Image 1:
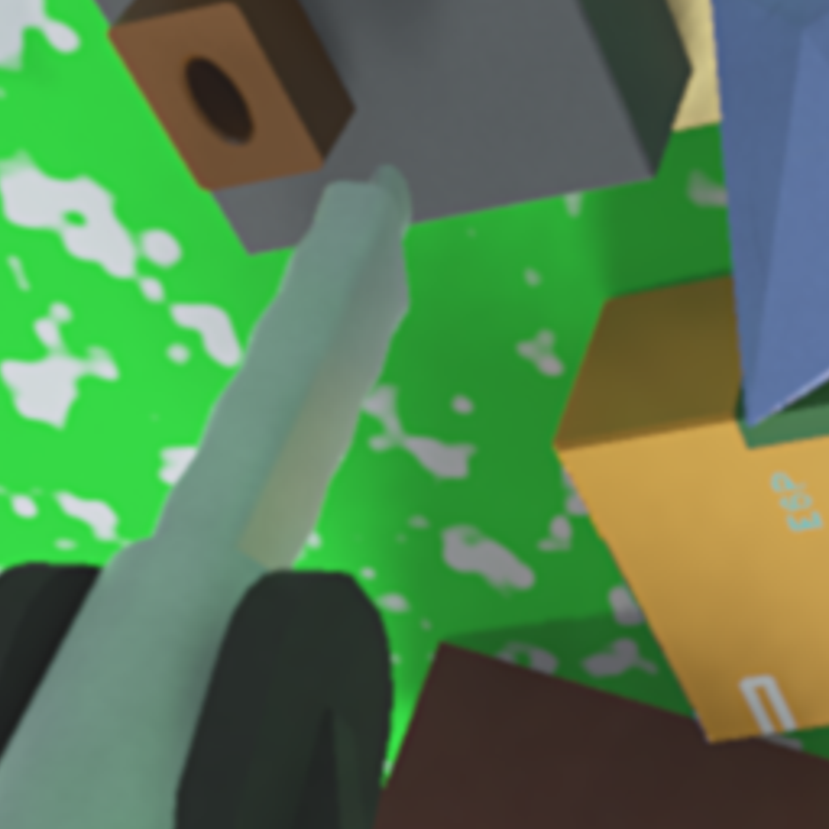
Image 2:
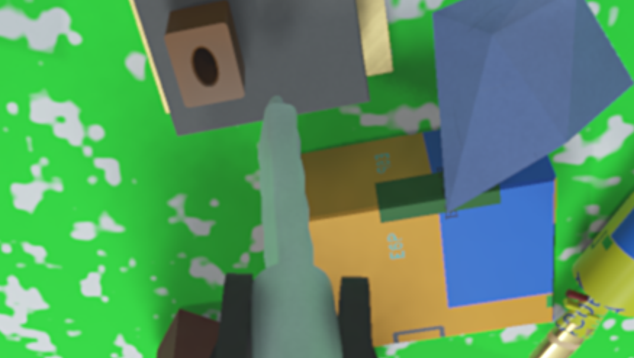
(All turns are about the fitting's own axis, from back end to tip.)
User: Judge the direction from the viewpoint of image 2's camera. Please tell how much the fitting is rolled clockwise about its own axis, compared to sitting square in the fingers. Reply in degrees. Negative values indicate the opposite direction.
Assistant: +9

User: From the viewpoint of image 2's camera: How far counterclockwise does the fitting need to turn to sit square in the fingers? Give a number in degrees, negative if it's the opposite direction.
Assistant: +9
